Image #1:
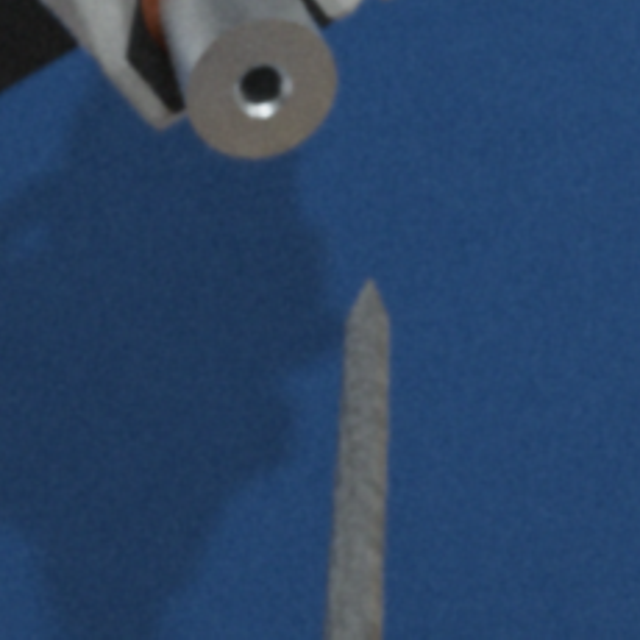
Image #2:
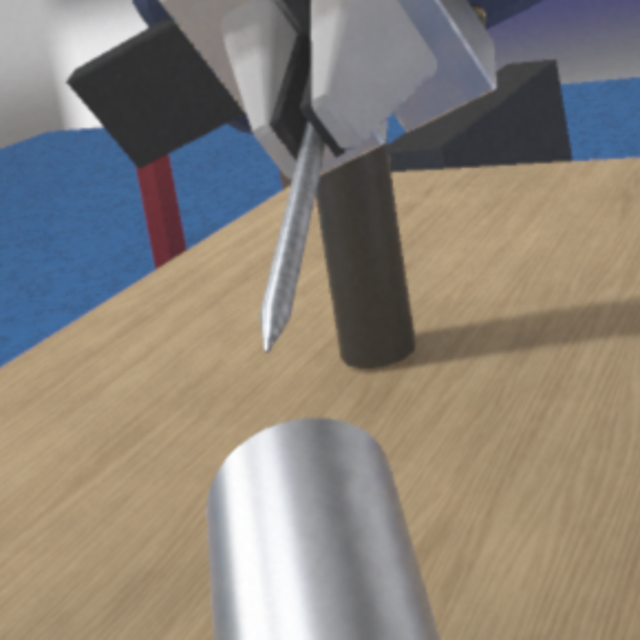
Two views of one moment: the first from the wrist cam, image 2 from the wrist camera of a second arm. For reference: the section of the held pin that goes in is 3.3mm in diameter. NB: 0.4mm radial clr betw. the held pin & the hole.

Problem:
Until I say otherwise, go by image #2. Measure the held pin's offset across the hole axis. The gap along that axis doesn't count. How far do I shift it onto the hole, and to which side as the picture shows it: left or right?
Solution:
1 mm to the right
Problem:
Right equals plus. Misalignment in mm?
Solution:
-1 mm
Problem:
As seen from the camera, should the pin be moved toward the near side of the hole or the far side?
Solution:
near
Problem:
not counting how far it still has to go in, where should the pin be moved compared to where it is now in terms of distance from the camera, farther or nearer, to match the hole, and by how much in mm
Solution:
nearer, 5 mm
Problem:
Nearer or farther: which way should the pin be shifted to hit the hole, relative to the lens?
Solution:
Nearer
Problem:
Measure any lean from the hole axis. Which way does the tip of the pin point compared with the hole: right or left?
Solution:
Left
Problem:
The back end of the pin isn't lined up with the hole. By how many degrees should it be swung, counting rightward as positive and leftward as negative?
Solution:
-16.1°
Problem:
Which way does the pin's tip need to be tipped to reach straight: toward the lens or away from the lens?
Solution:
Toward the lens, by 6.6°.
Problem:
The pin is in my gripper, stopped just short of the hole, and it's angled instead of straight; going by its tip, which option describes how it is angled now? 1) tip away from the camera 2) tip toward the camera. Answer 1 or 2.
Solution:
1
